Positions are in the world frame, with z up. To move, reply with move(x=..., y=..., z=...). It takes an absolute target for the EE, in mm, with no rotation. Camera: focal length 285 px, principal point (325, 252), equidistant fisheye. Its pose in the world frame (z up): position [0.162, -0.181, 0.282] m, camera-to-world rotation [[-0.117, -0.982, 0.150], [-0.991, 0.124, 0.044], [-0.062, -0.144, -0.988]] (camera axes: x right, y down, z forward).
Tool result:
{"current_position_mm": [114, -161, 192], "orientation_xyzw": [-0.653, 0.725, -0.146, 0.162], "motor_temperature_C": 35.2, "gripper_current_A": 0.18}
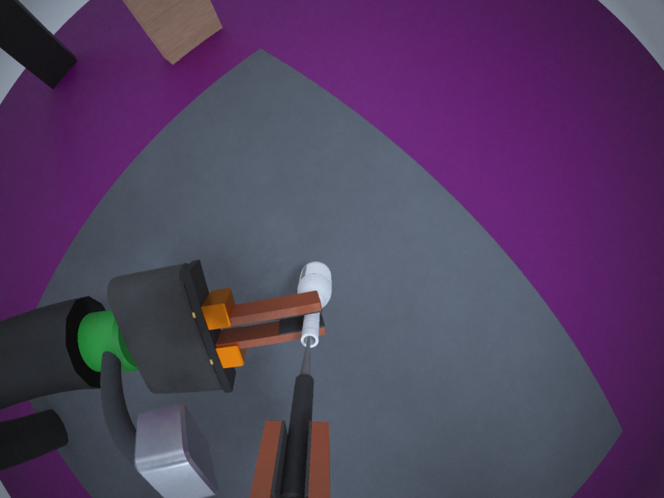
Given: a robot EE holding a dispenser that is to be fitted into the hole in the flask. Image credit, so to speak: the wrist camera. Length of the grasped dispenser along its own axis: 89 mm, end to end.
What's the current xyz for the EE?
[114, -161, 192]
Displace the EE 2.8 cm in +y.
move(x=114, y=-133, z=192)
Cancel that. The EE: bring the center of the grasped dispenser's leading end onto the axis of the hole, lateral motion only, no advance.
move(x=111, y=-161, z=191)
